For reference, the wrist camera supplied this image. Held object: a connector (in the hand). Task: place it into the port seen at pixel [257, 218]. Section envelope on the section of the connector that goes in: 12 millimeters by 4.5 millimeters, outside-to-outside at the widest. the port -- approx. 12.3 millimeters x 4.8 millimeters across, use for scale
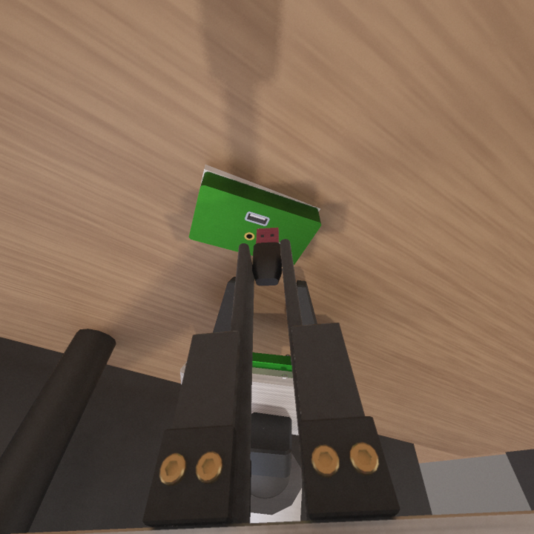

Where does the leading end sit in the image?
x=267, y=230
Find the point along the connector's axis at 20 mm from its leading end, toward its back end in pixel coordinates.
x=267, y=259
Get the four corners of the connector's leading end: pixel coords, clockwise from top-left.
x=256, y=228, x=278, y=227, x=278, y=232, x=257, y=233
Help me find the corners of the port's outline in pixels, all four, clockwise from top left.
x=249, y=213, x=267, y=218, x=265, y=224, x=246, y=219
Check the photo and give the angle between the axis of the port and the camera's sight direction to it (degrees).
38
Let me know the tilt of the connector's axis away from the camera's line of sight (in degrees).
48
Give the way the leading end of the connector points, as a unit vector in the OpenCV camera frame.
[0.01, -0.83, 0.56]
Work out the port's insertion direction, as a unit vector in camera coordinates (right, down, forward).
[0.00, -0.74, 0.67]
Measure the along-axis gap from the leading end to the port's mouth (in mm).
19.4
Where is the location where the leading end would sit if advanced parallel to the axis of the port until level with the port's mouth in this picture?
x=267, y=209
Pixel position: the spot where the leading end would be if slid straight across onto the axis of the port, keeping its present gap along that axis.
x=256, y=240
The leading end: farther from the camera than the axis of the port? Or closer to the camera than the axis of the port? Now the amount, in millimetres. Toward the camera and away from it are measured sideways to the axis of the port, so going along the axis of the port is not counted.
7.3 mm closer
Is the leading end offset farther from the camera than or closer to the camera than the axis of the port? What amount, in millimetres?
7.3 mm closer
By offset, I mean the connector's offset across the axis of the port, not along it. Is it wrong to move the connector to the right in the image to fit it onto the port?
Yes
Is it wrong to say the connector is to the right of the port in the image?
No
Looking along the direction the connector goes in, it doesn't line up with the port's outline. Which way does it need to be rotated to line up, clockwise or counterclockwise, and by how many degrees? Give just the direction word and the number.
clockwise 27
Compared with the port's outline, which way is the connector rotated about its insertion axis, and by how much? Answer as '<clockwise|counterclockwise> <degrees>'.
counterclockwise 27
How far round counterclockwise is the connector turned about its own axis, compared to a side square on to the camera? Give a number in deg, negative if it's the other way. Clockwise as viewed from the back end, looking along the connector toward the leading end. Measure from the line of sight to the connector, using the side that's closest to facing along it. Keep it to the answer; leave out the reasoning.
7
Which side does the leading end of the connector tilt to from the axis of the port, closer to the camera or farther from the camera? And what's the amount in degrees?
8 degrees closer
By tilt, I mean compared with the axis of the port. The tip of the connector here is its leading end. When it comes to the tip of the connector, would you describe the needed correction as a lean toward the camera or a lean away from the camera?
Away
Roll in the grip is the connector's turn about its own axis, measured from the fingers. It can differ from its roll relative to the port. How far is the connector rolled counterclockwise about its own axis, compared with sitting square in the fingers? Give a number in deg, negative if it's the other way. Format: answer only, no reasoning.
0
